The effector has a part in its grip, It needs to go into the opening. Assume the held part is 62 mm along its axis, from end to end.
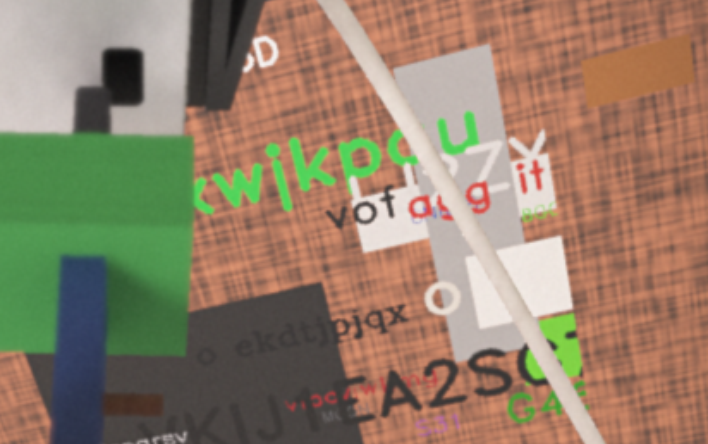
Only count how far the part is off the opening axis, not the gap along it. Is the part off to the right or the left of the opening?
It's off to the left.
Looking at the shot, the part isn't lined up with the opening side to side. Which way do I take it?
Right
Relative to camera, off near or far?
Far
